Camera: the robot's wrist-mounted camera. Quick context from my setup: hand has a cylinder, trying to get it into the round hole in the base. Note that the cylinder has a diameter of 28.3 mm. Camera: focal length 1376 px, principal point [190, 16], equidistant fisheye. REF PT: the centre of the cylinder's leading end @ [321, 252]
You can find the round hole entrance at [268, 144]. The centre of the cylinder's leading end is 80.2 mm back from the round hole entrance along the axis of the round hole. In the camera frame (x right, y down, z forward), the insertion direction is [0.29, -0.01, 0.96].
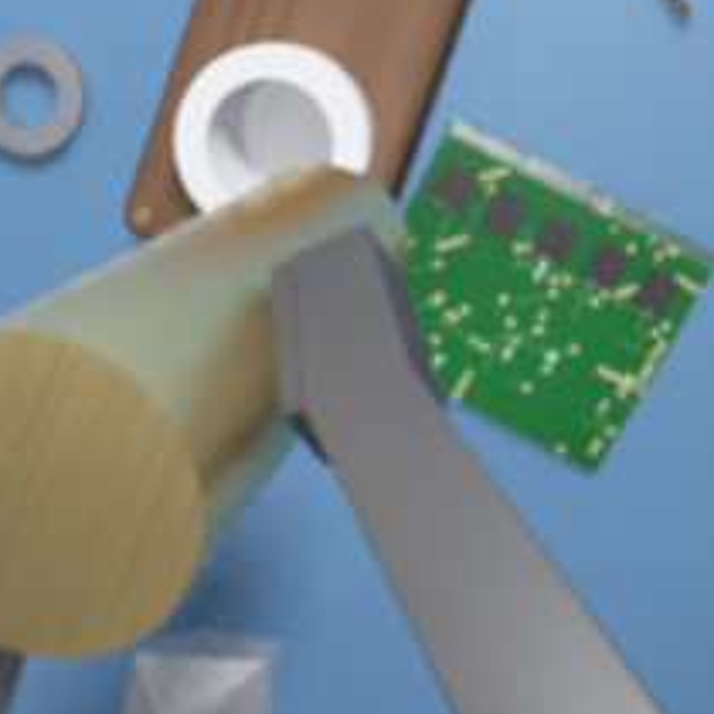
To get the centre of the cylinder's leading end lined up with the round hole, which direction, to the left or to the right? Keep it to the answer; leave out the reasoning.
Left

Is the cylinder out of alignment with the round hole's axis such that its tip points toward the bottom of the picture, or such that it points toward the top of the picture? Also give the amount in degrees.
0 degrees

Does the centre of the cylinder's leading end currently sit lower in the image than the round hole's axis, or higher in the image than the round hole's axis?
Lower
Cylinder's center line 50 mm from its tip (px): [239, 324]
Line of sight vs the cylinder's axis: 16 degrees
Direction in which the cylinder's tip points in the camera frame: [0.29, -0.01, 0.96]
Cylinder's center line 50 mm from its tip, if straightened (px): [239, 324]
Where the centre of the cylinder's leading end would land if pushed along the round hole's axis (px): [396, 184]
